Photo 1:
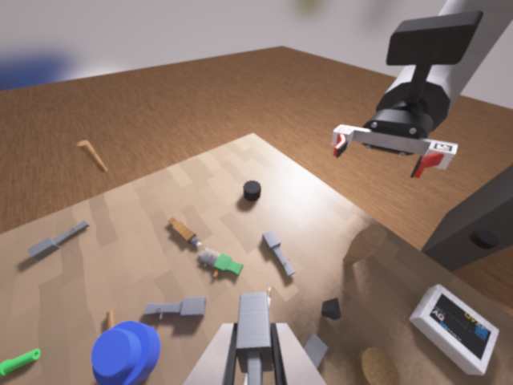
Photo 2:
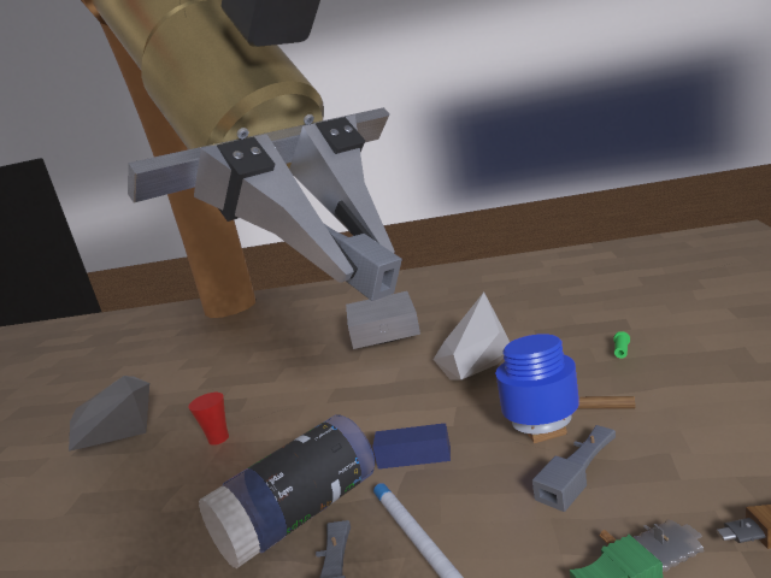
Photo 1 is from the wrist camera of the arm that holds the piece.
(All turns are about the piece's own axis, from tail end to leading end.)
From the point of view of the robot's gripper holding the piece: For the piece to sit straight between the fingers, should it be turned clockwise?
Yes
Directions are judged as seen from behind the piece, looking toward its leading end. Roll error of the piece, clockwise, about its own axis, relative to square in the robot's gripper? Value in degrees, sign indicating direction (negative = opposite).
-6
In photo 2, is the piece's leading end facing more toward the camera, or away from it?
Toward
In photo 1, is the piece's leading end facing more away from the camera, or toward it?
Away
